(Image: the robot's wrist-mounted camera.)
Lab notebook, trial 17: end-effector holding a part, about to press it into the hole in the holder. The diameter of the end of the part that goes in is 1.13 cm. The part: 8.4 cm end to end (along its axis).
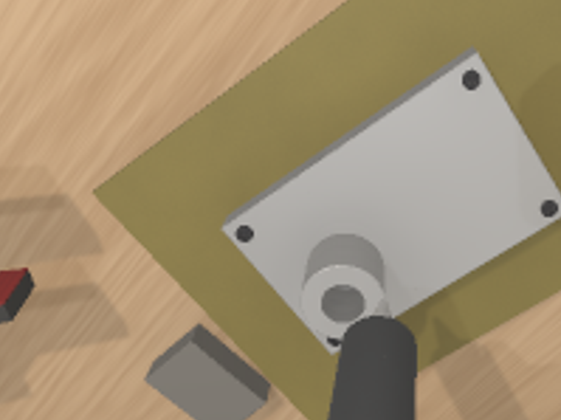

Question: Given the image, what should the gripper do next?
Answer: Swing the part's rear end 3.6° to the right and 2.4° toward the viewer, pivoting on its leading end. Move the part 12.1 mm to the left and 5.0 mm away from the viewer. Then slide it straight in.
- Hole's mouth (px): (343, 304)
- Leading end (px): (383, 302)
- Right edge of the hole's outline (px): (365, 304)
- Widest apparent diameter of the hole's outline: 44 px
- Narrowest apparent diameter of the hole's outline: 38 px
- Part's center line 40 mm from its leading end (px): (375, 387)
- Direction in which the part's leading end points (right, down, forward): [0.03, -0.51, 0.86]
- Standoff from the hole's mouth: 7.6 mm
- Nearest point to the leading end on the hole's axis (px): (342, 316)
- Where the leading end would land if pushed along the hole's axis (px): (383, 290)
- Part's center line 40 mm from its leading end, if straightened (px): (385, 382)
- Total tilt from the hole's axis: 4.3°
